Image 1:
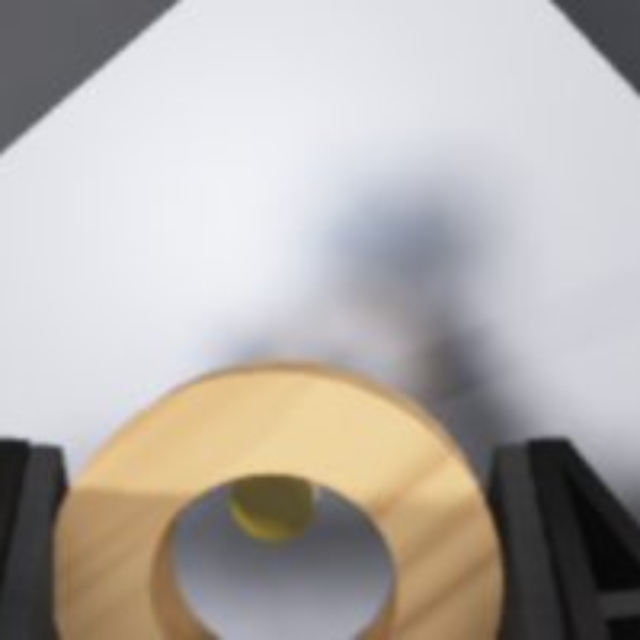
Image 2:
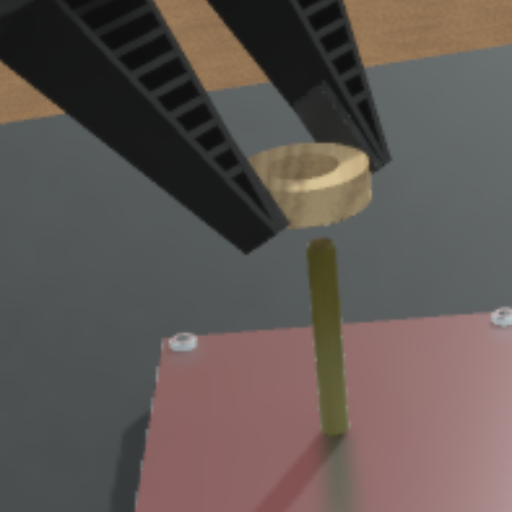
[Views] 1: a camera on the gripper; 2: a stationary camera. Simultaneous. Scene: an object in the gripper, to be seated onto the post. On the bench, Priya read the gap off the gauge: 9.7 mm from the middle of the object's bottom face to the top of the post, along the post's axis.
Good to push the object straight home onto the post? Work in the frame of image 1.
Yes. It's lined up and straight, so slide it straight on.
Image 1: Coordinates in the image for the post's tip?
(271, 503)
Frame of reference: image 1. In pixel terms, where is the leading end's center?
(283, 555)
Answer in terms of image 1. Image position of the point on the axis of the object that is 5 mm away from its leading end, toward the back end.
(277, 574)
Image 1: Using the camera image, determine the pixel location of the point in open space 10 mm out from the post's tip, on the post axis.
(258, 532)
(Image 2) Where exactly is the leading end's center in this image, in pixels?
(306, 202)
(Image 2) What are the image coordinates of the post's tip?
(320, 242)
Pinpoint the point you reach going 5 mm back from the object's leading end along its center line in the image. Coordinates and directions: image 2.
(304, 182)
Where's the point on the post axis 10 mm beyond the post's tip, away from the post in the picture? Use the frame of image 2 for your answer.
(317, 200)
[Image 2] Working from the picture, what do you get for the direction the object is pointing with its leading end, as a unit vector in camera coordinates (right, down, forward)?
[0.02, 0.95, 0.32]
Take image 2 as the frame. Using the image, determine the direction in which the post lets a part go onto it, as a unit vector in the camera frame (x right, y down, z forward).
[0.01, 0.95, 0.32]
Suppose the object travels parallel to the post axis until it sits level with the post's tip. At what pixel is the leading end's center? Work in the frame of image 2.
(309, 243)
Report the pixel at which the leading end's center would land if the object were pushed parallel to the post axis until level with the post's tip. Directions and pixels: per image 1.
(294, 524)
